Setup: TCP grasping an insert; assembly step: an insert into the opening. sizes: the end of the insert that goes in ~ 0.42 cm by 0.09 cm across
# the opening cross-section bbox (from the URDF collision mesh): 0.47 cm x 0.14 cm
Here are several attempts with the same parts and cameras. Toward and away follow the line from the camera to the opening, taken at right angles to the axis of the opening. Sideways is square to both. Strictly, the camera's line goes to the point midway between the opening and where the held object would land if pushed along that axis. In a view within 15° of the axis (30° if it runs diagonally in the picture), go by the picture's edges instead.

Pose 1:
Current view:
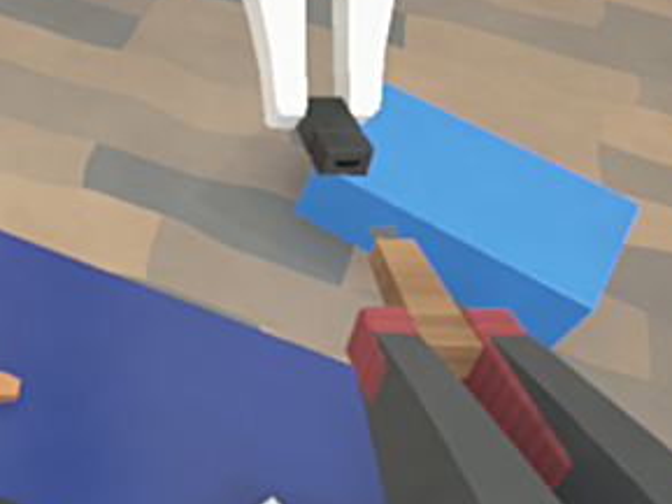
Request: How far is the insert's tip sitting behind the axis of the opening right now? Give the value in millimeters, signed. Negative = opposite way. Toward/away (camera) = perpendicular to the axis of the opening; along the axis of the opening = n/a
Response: -1.1
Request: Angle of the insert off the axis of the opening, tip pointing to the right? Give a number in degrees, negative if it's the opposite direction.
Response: +1.4
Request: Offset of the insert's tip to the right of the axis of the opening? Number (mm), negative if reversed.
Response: -0.4

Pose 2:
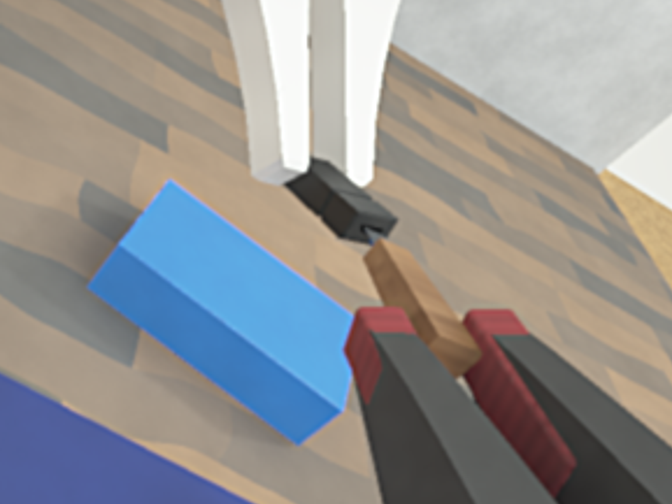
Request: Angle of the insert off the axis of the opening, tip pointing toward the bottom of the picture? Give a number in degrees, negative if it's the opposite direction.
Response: -10.0
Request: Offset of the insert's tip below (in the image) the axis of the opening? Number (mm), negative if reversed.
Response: +0.2

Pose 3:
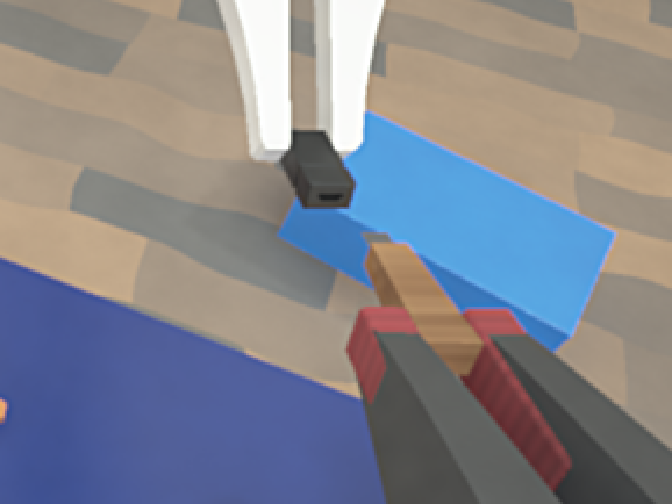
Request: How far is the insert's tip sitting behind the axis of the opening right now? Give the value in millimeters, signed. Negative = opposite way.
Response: -3.9
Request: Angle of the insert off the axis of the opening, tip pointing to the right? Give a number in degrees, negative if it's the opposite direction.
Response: -0.1
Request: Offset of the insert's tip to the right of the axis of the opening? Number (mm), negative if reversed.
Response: +3.0

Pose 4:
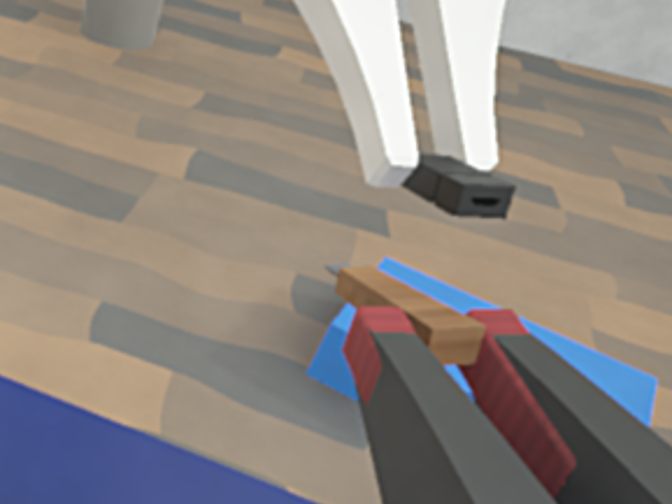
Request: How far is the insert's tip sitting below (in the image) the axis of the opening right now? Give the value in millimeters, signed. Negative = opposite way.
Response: +10.6
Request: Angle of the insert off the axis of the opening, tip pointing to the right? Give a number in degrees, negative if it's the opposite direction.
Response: -9.8
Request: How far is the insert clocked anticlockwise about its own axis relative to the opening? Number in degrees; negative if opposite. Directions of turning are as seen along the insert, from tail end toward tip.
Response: +2.3
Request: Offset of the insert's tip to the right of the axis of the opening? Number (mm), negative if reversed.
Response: -21.7

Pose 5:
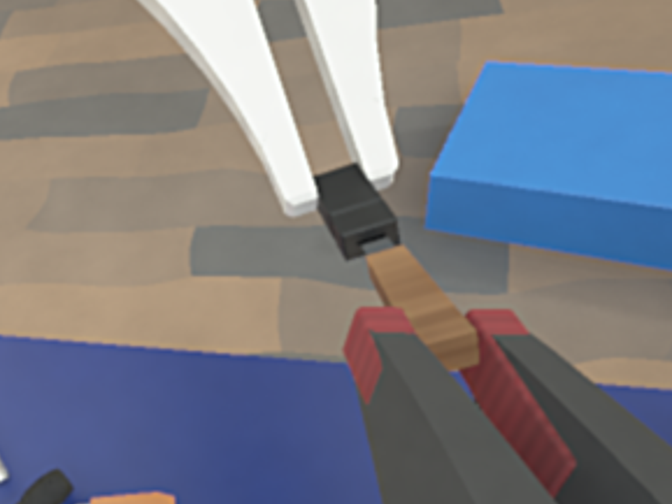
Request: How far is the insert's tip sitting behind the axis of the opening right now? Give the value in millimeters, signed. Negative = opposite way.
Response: 0.0
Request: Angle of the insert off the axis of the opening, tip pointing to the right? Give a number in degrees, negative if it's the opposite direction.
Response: -0.3
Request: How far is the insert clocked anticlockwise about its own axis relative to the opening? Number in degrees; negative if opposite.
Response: 0.0
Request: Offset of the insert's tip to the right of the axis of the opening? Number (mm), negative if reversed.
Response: +0.2

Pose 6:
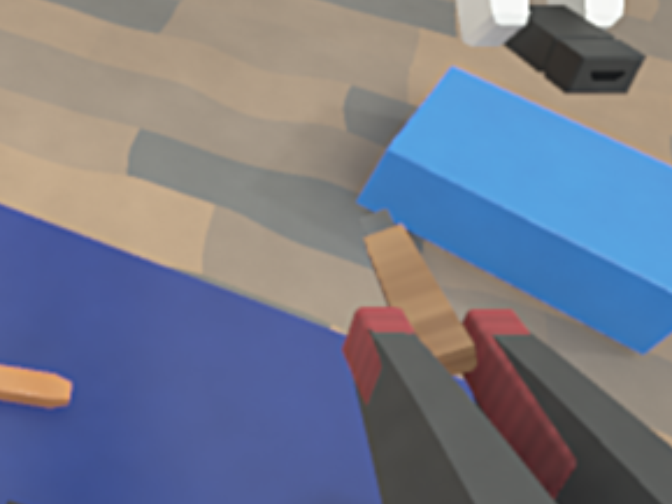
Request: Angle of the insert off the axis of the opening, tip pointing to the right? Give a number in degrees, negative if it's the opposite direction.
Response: +5.4
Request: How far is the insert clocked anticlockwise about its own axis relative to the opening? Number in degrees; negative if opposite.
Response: +28.2
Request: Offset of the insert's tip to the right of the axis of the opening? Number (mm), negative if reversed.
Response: -33.1

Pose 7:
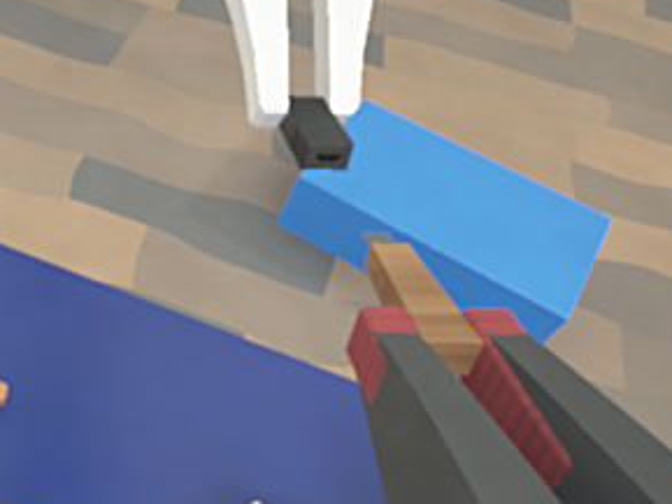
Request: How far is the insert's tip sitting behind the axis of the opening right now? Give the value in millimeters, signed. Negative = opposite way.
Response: -0.1
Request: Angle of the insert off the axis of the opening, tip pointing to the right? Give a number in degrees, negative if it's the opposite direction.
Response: +0.2

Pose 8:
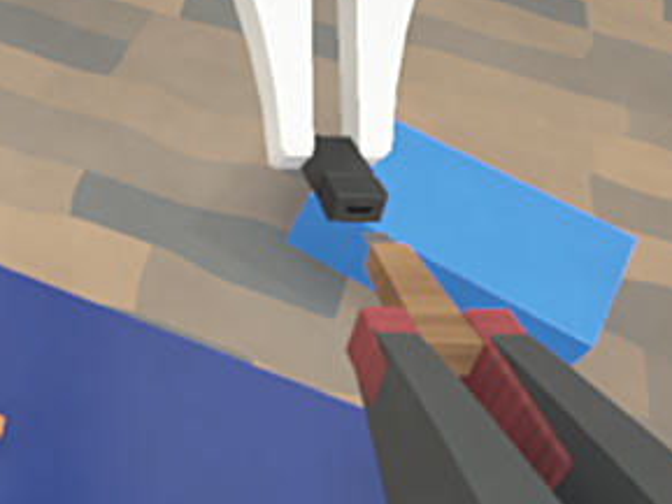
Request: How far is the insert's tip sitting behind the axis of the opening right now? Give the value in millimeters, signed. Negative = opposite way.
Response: 0.0
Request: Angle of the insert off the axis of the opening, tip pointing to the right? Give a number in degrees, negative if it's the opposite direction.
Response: 0.0
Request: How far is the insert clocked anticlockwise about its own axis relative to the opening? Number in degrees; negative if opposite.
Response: 0.0
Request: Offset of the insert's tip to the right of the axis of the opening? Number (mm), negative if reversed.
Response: 0.0
